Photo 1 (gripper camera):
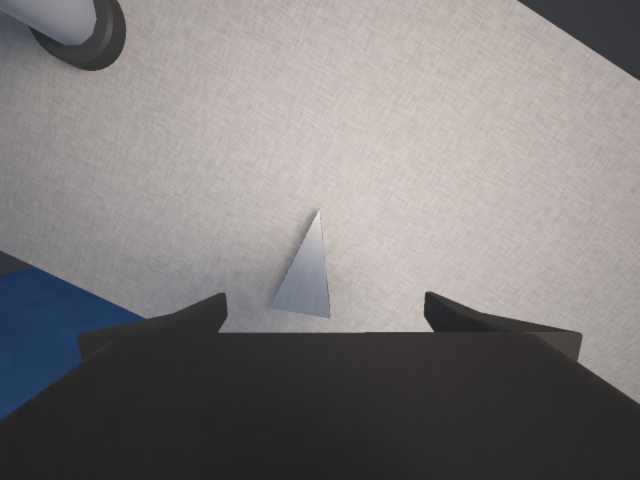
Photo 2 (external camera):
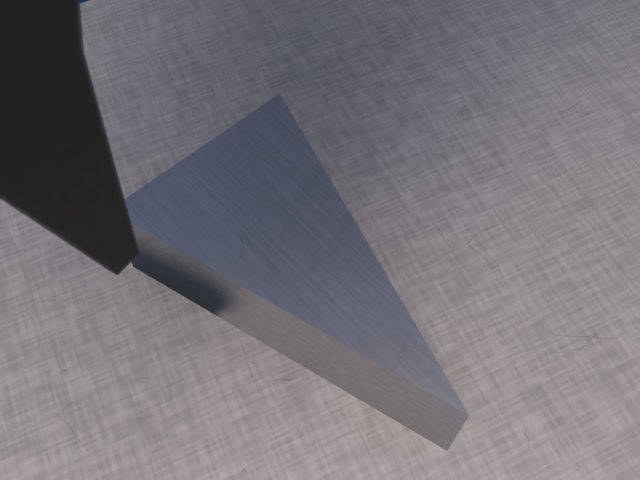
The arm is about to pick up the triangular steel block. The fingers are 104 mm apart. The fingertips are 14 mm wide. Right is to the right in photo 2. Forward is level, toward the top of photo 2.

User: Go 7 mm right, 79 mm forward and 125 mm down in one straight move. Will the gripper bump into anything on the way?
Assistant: No
